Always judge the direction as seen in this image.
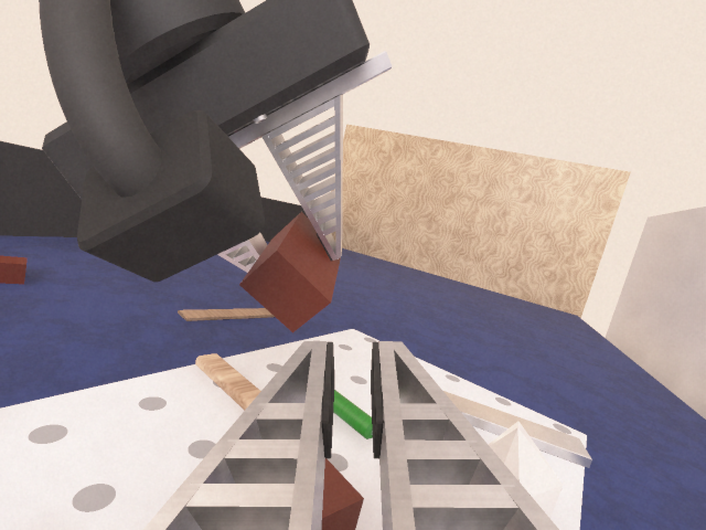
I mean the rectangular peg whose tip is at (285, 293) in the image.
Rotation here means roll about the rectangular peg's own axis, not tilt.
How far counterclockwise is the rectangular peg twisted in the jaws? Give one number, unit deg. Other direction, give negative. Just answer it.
17
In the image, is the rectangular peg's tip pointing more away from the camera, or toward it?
Toward
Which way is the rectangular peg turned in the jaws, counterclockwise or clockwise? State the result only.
Counterclockwise
